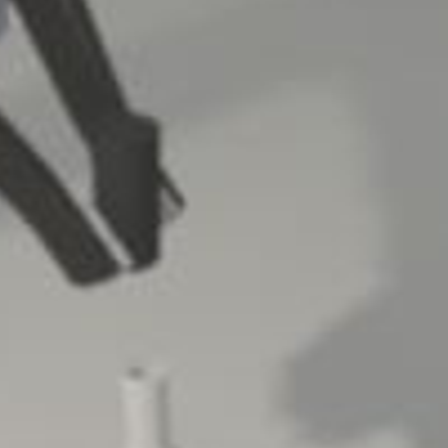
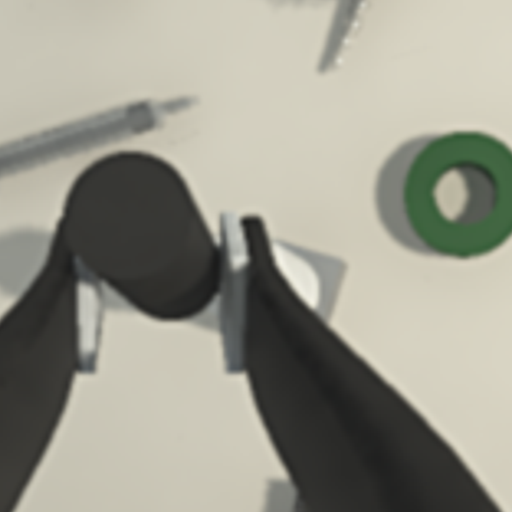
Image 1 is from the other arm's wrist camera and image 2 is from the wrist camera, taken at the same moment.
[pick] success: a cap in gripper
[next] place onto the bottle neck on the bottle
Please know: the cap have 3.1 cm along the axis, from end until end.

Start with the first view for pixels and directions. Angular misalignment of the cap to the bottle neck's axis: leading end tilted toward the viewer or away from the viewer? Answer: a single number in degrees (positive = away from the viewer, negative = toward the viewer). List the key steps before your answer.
If it were straight, the cap would be seen about 67° from end-on
It's seen about 58° from end-on
Its tail end leans 67 - 58 = 9° toward the viewer, so its leading end points away from the viewer
So: 9

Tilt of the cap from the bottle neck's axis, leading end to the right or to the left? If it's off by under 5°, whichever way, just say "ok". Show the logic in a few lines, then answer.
Leading end at (127, 256)
30 mm back along its center line: (125, 132)
If it were straight, that would be at (118, 125)
The difference has a component of 7.0 px to the right
At about 4.76 px/mm, that's 7.0 / 4.76 = 1.5 mm
Its tail end leans asin(1.5 / 30) = 3° that way, so its leading end points to the left
So: ok

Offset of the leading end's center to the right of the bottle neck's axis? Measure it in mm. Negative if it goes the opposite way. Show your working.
Leading end at (127, 256), bottle neck at (144, 371)
Gap along the axis ≈ 28.8 mm
Pushed straight on, it lands at (136, 368)
Its miss has a component of 8.2 px to the left
Scale that way ≈ 4.22 px/mm
Offset = 8.2 / 4.22 = 1.9 mm
So: -1.9

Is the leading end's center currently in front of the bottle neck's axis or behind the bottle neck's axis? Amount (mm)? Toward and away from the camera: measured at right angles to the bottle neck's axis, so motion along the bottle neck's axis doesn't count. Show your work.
The first view: leading end at (127, 256), bottle neck at (144, 371)
The second view: leading end at (172, 271), bottle neck at (213, 267)
Let g be the gap along the axis, d the offset away from the first view's camera, and s the offset to the right in the first view
s ≈ -2.0 mm
In the first view it looks 26.1 mm out along the axis: 0.88 g + 0.48 d = 26.1
In the second view it looks 2.4 mm across the axis (down is positive): 0.87 d - 0.49 s = 2.4
Solving: g = 28.8 mm, d = 1.6 mm
So: behind, 1.6 mm

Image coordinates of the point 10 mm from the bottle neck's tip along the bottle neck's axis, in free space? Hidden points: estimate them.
(142, 333)

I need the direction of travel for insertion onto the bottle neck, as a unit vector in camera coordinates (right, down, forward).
[0.03, 0.86, 0.50]

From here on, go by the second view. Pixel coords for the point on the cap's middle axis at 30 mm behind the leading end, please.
(129, 216)

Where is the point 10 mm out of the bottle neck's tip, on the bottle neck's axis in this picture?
(200, 263)

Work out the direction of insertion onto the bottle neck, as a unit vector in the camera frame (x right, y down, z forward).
[0.26, 0.28, 0.92]

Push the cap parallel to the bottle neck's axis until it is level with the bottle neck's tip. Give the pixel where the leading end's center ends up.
(213, 282)

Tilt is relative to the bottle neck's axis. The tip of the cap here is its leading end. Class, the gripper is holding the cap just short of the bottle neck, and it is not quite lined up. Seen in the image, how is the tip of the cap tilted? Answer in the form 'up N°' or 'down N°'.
down 8°

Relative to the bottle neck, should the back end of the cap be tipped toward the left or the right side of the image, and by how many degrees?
Toward the left side, 5 degrees

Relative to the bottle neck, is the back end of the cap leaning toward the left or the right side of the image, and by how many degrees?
Toward the right side, 5 degrees
